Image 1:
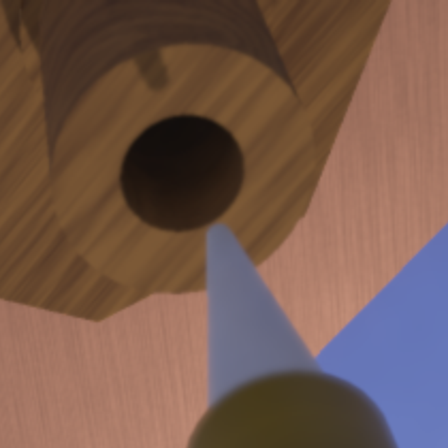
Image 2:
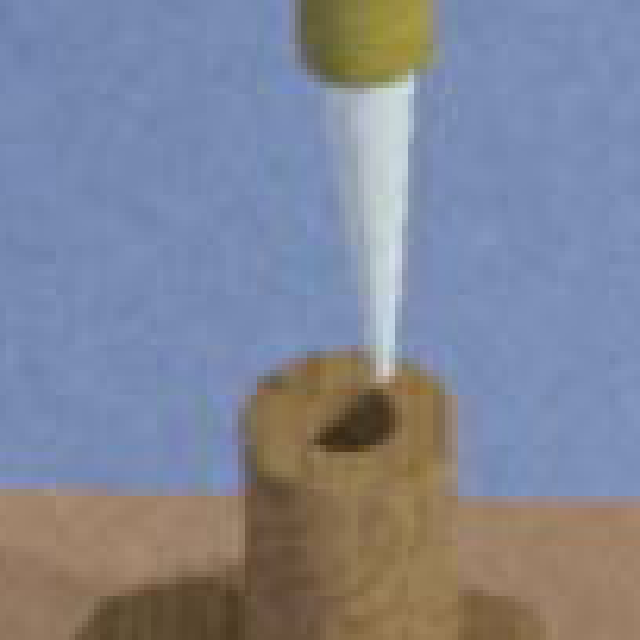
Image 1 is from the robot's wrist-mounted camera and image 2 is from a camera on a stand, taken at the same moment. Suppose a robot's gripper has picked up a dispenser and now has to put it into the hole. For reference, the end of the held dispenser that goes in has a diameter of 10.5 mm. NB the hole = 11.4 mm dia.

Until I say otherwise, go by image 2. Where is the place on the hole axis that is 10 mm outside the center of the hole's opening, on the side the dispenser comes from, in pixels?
(346, 351)
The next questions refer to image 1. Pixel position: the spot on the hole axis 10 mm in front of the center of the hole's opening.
(192, 217)
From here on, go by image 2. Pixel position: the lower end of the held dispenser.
(382, 373)
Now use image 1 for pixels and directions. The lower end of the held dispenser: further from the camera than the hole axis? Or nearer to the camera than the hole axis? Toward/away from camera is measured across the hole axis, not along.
further
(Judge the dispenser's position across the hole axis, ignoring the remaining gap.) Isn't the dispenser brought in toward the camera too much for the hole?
No
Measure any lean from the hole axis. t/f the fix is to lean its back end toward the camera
false
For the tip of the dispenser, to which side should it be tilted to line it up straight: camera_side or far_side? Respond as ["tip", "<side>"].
["tip", "camera_side"]
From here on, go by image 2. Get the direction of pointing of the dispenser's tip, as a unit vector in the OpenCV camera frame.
[-0.04, 0.82, 0.57]
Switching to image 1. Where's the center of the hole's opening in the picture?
(182, 174)
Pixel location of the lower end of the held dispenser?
(218, 234)
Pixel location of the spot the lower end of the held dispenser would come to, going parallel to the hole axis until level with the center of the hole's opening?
(210, 202)
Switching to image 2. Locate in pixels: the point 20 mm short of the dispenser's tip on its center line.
(374, 229)
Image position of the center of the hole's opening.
(348, 419)
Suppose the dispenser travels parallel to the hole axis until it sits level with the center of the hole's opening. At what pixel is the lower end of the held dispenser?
(382, 423)
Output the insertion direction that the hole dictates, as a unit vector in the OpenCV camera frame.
[-0.07, 0.80, 0.60]
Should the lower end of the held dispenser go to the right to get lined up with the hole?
no
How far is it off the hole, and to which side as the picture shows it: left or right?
3.9 mm to the right
